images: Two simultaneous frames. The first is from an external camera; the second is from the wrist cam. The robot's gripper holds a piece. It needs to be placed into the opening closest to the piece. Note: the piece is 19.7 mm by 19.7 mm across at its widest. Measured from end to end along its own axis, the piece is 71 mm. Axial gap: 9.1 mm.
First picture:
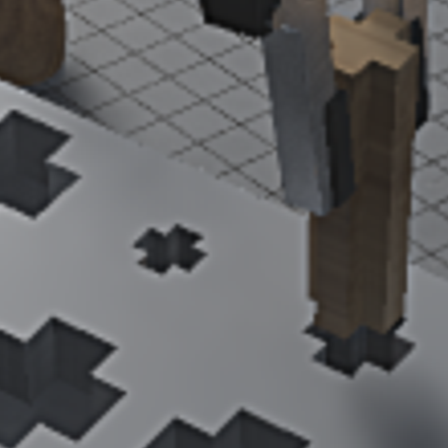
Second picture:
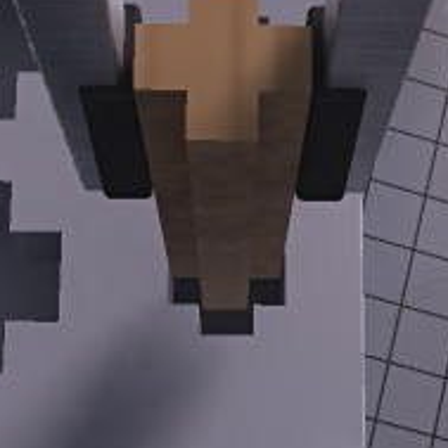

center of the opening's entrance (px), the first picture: (359, 338)
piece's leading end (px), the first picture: (355, 305)
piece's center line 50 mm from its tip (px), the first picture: (362, 124)
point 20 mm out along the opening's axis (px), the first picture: (362, 269)
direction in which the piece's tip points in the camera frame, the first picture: [0.08, 0.65, 0.75]
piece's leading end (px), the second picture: (225, 256)
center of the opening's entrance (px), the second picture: (226, 277)
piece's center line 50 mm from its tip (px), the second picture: (224, 138)
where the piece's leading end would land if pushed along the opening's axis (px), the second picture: (226, 272)
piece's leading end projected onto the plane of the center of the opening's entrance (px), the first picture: (354, 336)
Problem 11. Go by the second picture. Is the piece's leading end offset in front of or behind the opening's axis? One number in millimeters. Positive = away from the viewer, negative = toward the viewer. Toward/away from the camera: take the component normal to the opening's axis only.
1
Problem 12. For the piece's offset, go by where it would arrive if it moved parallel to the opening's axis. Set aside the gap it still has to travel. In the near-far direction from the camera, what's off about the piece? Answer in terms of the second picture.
It's too far from the camera.
